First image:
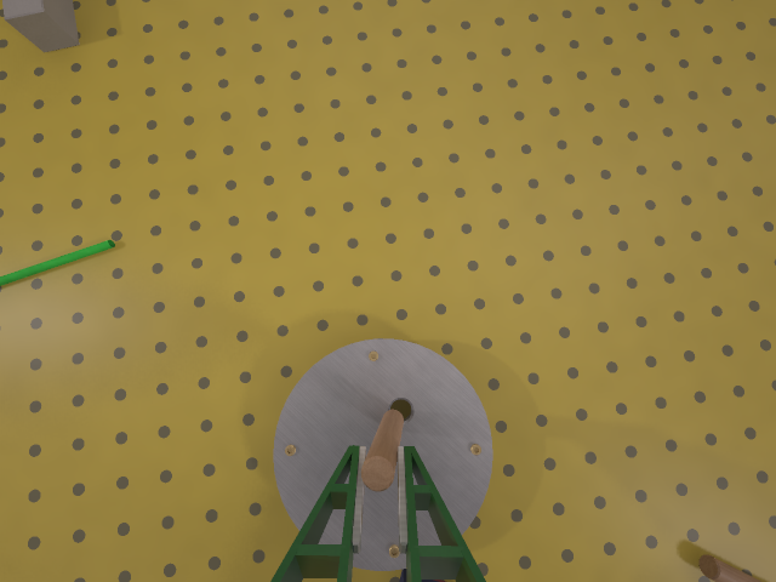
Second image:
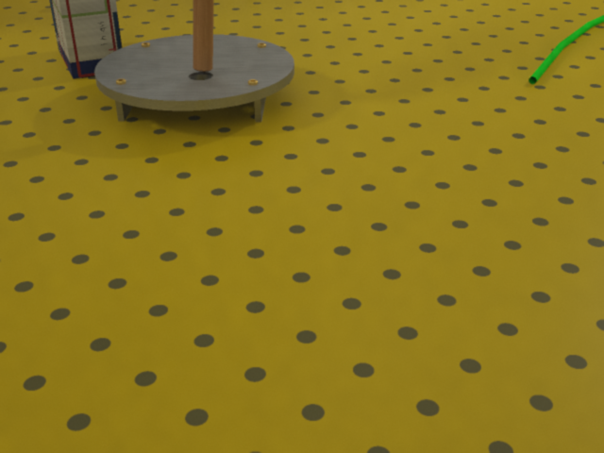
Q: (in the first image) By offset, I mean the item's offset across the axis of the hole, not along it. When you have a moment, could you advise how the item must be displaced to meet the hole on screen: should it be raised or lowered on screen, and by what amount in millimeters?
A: Raised, 3.5 mm
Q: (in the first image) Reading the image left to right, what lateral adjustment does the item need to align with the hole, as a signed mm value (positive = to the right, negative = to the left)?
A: +3.7 mm
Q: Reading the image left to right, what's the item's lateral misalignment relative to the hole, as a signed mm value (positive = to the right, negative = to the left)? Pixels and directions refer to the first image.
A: -3.7 mm
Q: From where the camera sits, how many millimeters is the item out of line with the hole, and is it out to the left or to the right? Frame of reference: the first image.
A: 3.7 mm, to the left
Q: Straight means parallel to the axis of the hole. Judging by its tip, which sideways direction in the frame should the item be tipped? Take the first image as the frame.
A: Left
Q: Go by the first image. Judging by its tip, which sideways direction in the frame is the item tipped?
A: Right
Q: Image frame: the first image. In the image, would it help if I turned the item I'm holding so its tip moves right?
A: No
